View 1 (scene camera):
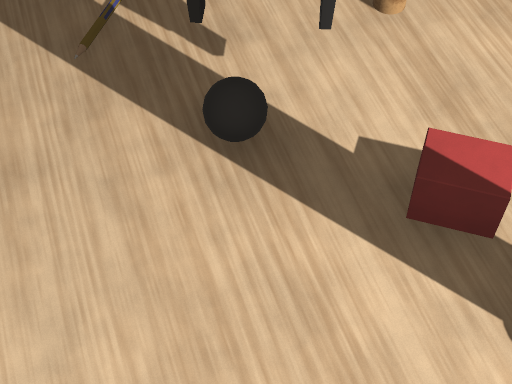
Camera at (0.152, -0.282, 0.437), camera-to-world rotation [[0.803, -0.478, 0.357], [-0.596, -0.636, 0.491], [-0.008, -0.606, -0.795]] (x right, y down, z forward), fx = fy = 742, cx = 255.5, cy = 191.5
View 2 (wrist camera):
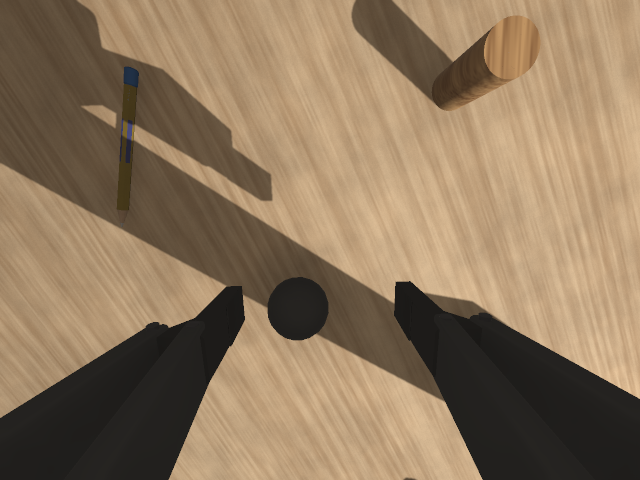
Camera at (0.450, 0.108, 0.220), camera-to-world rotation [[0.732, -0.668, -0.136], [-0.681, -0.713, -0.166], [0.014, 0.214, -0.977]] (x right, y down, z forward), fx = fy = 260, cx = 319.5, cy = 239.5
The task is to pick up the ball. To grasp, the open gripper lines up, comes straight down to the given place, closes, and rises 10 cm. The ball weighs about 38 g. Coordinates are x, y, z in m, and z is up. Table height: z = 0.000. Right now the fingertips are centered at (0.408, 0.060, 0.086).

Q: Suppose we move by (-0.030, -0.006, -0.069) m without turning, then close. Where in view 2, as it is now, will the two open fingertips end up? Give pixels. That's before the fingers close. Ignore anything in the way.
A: (246, 293) and (346, 290)

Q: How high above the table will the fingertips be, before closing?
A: 0.017 m

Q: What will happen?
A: It's held firmly, and lifts cleanly.
